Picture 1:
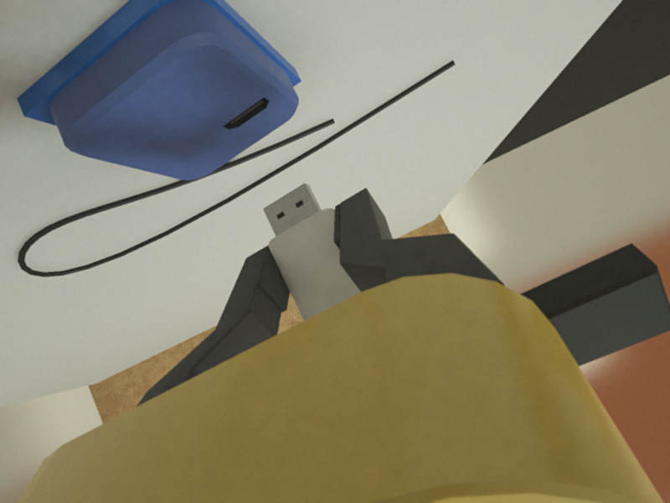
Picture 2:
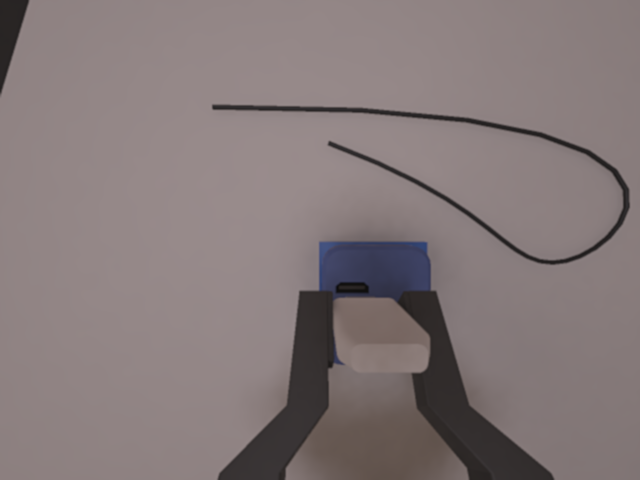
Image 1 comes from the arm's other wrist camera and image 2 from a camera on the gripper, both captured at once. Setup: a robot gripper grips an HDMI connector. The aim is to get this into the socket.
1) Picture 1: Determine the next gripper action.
It's lined up and straight, so guide it straight in.
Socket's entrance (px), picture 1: [247, 114]
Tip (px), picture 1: [286, 196]
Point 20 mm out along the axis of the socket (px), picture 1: [277, 176]
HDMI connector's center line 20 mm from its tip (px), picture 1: [318, 262]
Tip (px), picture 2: [360, 302]
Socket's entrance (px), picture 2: [352, 287]
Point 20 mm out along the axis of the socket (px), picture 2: [357, 298]
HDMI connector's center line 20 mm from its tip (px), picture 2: [369, 320]
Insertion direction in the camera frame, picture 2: [0.00, -0.04, 1.00]
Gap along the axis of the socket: 26 mm
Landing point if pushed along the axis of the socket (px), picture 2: [352, 287]
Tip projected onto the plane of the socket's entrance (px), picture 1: [247, 114]
